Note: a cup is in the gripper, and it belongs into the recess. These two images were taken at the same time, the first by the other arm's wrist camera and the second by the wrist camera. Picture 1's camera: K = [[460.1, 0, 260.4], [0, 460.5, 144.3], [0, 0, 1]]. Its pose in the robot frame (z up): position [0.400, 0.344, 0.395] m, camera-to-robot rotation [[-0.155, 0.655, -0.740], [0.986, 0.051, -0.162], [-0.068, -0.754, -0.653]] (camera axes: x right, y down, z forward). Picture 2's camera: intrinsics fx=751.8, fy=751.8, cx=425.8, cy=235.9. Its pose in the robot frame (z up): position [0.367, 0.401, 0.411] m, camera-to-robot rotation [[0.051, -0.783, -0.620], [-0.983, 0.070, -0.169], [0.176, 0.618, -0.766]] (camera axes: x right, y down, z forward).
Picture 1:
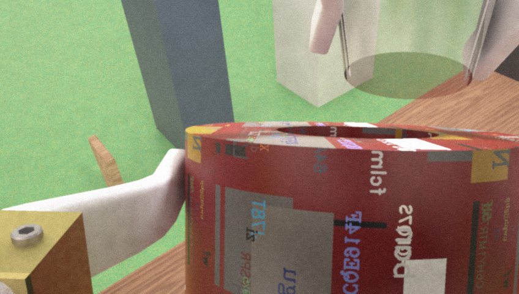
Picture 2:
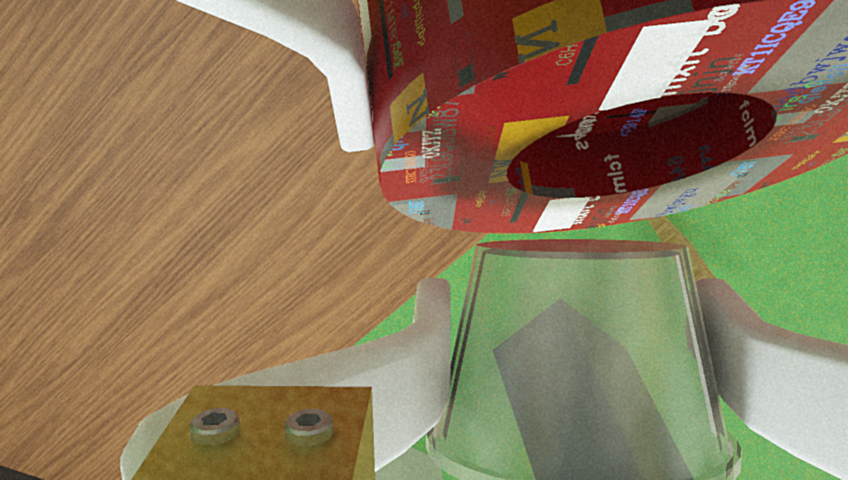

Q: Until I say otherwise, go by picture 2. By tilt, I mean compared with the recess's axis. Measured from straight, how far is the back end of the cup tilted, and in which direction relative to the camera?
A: 16°, away from the camera
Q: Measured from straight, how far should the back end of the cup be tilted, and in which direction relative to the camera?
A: 16°, toward the camera
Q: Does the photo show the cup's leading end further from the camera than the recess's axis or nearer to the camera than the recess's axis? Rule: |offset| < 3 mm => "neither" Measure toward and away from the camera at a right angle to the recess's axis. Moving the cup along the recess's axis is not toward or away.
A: Nearer
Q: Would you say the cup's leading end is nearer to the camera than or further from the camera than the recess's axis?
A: Nearer
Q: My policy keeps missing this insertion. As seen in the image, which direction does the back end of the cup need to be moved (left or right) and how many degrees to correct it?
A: Right, 12 degrees
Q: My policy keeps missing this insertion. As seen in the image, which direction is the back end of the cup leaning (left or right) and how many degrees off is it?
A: Left, 12 degrees
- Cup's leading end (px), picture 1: (405, 78)
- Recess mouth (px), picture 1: (354, 131)
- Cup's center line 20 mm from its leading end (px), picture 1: (411, 6)
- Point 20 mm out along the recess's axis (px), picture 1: (358, 52)
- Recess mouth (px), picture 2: (636, 153)
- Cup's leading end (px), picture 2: (578, 244)
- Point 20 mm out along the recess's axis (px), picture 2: (663, 278)
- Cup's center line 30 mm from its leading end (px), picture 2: (577, 444)
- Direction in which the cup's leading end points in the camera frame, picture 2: [0.00, -1.00, -0.05]
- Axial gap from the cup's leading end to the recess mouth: 13.6 mm
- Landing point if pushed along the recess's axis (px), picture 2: (562, 159)
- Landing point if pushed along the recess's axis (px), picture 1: (402, 132)
